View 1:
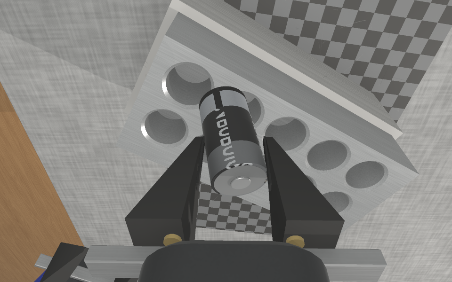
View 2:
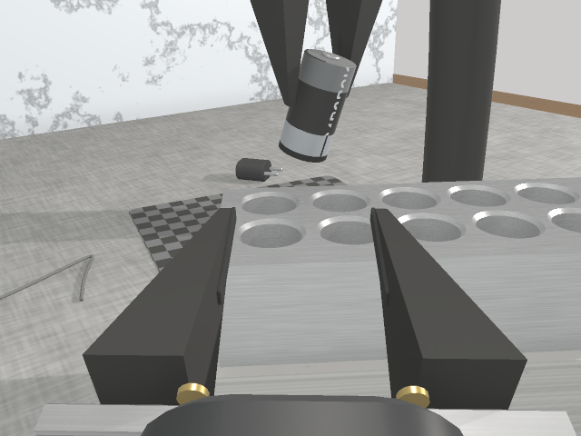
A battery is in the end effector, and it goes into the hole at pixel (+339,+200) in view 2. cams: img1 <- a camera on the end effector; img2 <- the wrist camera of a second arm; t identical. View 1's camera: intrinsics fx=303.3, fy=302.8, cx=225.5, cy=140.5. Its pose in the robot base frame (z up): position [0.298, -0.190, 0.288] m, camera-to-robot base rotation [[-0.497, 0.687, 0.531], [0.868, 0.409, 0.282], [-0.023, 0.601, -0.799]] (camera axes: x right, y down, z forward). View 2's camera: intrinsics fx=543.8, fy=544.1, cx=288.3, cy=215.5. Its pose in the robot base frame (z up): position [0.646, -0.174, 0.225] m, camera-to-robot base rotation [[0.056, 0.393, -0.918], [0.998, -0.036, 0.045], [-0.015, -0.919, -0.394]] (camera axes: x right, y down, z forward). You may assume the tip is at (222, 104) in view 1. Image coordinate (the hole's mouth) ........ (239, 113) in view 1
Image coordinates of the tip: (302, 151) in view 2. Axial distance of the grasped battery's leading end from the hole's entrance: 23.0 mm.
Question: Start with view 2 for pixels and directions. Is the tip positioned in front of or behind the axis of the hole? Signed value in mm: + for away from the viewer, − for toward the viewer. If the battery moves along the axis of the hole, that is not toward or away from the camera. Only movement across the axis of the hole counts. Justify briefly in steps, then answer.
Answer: View 2: tip at (302, 151), hole at (339, 200)
View 1: tip at (222, 104), hole at (239, 113)
Let g be the gap along the axis, d the offset away from view 2's camera, and s the offset to the right in view 2
s ≈ -19.6 mm
In view 2 it looks 24.8 mm out along the axis: 0.93 g + 0.37 d + 0.01 s = 24.8
In view 1 it looks -4.9 mm out along the axis: 0.53 g - 0.66 d + 0.54 s = -4.9
Solving: g = 23.0 mm, d = 9.8 mm
So: 9.8

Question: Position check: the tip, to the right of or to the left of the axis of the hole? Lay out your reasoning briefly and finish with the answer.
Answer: Tip at (302, 151), hole at (339, 200)
Gap along the axis ≈ 23.0 mm
Pushed straight in, it lands at (302, 193)
Its miss has a component of 37.2 px to the left
Scale that way ≈ 1.89 px/mm
Offset = 37.2 / 1.89 = 19.7 mm
So: left

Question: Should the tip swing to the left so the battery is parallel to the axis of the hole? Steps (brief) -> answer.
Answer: Tip at (302, 151)
50 mm back along its center line: (330, 57)
If it were straight, that would be at (301, 52)
The difference has a component of 29.0 px to the right
At about 2.07 px/mm, that's 29.0 / 2.07 = 14.0 mm
Its rear end leans asin(14.0 / 50) = 16° that way, so its tip points to the left
So: no

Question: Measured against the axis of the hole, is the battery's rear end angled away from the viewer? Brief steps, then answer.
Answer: If it were straight, the battery would be seen about 73° from end-on
It's seen about 70° from end-on
Its rear end leans 73 - 70 = 3° toward the viewer, so its tip points away from the viewer
So: no
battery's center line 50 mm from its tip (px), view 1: (240, 181)
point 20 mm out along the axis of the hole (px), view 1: (240, 130)
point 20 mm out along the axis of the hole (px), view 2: (340, 163)
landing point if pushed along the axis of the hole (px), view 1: (223, 85)
